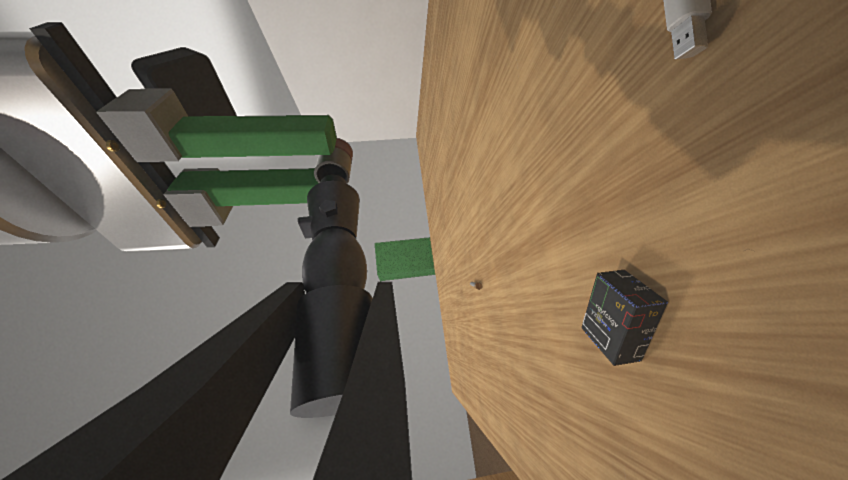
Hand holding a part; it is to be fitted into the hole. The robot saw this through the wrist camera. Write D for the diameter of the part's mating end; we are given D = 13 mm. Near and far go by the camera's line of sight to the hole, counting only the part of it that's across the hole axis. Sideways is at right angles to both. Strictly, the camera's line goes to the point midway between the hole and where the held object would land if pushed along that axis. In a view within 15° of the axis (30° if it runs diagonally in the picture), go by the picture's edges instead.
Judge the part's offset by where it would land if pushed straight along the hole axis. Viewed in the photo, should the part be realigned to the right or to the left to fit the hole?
Left
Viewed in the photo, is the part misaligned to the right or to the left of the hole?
Right
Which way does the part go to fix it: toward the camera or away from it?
Toward the camera, 1 mm.
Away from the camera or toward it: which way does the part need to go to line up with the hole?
toward
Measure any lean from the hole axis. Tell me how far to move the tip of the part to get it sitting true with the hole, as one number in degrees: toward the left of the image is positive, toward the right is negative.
-8°
